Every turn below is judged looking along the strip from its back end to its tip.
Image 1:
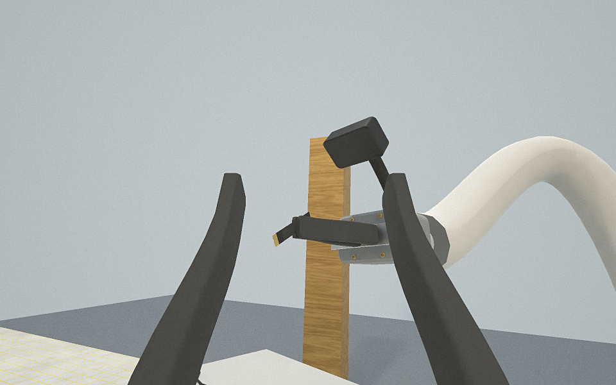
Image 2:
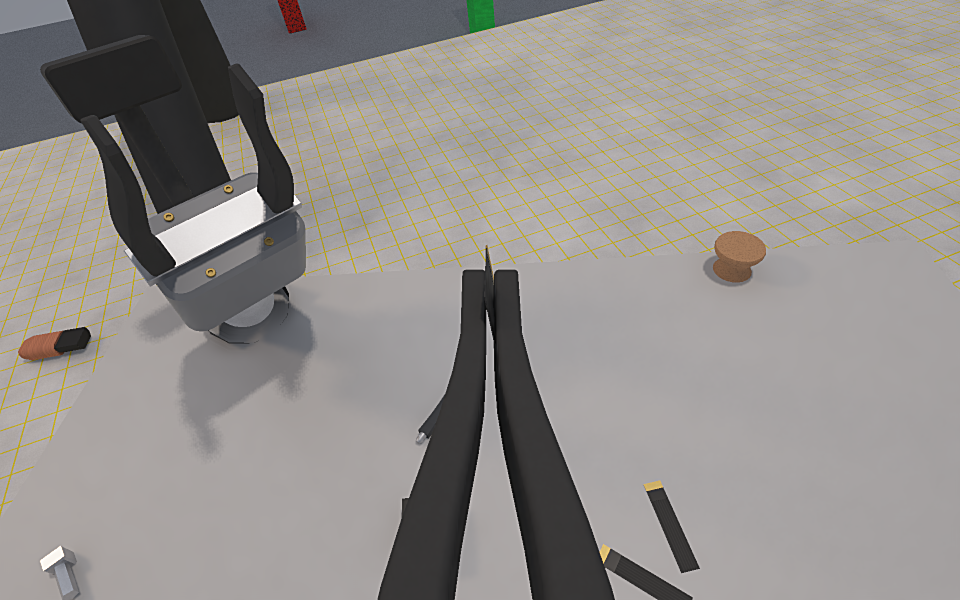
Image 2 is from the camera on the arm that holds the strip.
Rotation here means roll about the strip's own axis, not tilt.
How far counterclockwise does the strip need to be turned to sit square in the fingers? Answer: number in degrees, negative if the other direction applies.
-11.7
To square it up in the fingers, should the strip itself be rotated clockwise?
Yes
